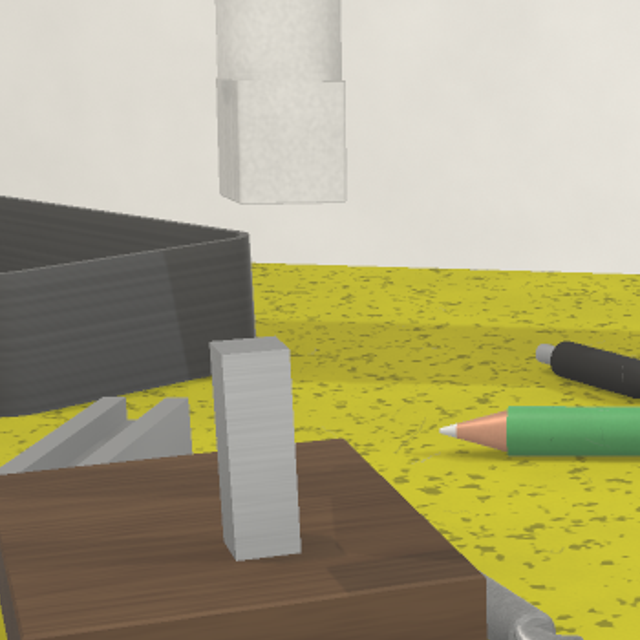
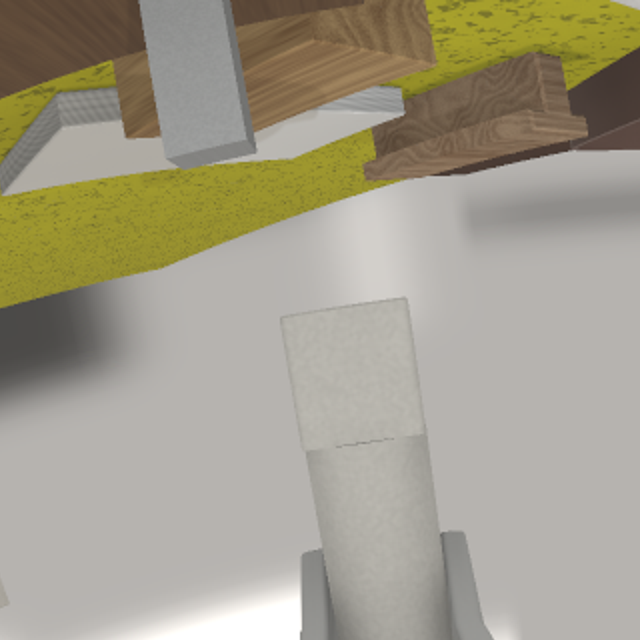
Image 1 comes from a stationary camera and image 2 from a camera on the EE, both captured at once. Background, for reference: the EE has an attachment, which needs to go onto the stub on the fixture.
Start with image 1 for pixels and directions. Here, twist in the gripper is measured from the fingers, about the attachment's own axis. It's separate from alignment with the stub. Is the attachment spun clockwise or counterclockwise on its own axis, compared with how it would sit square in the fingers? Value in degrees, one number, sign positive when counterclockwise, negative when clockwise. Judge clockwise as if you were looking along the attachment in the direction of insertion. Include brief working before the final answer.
Across its leading end, its midline runs from (229, 200) to (333, 197)
Square in the fingers, that would run from (229, 200) to (333, 197)
So it's rolled about 0°
So: 0
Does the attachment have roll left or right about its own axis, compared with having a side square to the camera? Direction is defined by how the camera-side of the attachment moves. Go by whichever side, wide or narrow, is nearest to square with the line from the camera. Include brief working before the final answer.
Across its leading end, its midline runs from (229, 200) to (333, 197)
Square to the camera, that would run from (228, 198) to (335, 199)
So it's rolled about 14° right
So: right
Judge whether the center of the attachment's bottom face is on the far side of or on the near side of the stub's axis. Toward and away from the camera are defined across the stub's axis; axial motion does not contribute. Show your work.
Image 1: leading end at (282, 199), stub at (248, 345)
Image 2: leading end at (345, 306), stub at (213, 155)
Let g be the gap along the axis, d the offset away from image 1's camera, and s the offset to the right in image 1
s ≈ 6.1 mm
In image 1 it looks 20.2 mm out along the axis: 0.98 g + 0.21 d = 20.2
In image 2 it looks 12.5 mm across the axis (right is positive): -1.0 d + 0.05 s = 12.5
Solving: g = 23.2 mm, d = -12.2 mm
So: near side
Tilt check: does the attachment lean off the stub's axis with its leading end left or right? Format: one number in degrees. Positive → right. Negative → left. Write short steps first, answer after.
Leading end at (282, 199)
20 mm back along its center line: (279, 51)
If it were straight, that would be at (273, 51)
The difference has a component of 5.5 px right
At about 7.33 px/mm, that's 5.5 / 7.33 = 0.8 mm
Its back end leans asin(0.8 / 20) = 2° that way, so its leading end points left
So: -2
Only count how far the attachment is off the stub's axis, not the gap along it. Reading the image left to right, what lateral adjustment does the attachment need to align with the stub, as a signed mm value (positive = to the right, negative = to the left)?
-6.1 mm
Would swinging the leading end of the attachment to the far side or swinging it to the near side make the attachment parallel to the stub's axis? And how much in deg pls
far side, 2°
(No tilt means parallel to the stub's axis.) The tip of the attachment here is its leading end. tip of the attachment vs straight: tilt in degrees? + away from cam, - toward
-2°
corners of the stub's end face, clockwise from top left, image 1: (209, 341), (274, 335), (289, 348), (221, 355)
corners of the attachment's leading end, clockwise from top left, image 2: (277, 316), (407, 296), (403, 298), (292, 315)
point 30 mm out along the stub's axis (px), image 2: (256, 374)
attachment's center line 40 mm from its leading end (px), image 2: (390, 601)
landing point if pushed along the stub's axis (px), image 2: (313, 128)
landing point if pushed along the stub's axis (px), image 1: (291, 360)
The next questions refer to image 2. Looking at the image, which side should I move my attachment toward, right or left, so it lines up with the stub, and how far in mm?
Left, 12.8 mm
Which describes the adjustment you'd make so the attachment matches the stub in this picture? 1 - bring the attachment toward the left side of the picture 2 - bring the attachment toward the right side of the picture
1
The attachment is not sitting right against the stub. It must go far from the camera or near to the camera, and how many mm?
Far from the camera, by 4.7 mm.
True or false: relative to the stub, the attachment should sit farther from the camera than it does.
True
